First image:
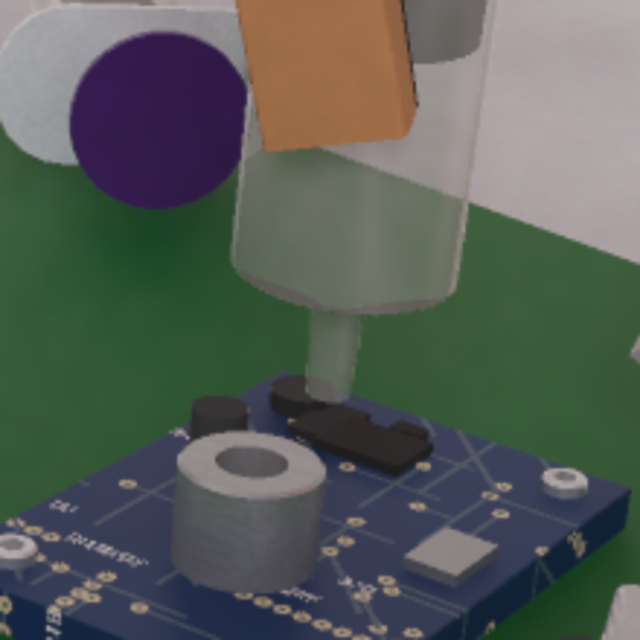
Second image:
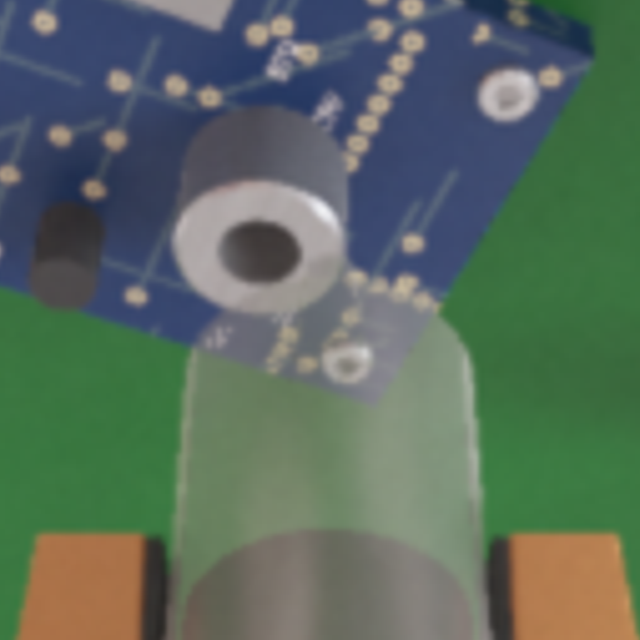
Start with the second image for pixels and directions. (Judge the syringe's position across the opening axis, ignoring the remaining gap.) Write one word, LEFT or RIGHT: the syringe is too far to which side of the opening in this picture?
RIGHT

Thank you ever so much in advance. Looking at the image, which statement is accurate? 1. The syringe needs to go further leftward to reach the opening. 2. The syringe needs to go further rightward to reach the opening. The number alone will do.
1

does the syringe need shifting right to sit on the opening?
no

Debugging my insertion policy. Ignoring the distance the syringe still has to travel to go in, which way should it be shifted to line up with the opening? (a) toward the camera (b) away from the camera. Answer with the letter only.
b
